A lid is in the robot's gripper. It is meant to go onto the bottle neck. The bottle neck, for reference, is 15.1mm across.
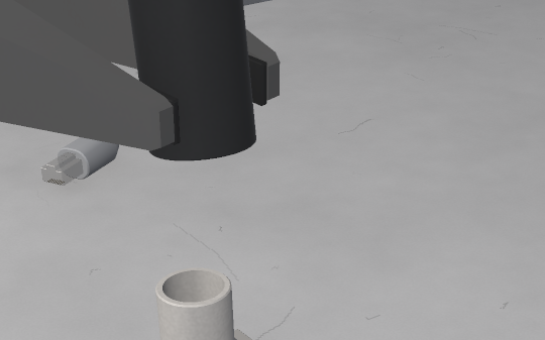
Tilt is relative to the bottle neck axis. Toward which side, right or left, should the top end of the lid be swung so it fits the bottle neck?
right

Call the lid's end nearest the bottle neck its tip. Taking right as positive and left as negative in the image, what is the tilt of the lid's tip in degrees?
3°

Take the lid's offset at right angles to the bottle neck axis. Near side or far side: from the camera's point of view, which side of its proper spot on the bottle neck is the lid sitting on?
Near side

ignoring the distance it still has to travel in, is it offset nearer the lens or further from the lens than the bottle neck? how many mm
nearer the lens, 3.6 mm

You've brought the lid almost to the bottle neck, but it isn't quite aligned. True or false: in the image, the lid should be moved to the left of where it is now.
True

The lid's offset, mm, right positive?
3.6 mm

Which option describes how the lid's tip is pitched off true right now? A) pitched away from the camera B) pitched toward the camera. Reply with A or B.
B

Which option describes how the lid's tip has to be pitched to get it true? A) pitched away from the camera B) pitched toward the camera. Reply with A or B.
A

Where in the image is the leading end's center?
(202, 145)

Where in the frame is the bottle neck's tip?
(193, 285)

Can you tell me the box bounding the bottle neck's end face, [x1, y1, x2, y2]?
[155, 267, 231, 306]

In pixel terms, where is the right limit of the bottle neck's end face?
(231, 283)

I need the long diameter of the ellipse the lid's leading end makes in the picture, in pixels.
108 px

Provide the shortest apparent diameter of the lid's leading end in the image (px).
28 px

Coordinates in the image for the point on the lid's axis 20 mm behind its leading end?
(189, 33)

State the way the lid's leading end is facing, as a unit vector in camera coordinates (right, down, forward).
[0.08, 0.91, 0.40]

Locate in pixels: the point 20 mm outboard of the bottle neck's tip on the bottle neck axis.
(186, 195)

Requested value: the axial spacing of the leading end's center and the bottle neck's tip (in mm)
31.4 mm

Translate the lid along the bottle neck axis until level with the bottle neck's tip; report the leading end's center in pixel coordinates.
(212, 294)

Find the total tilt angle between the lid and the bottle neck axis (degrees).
9°
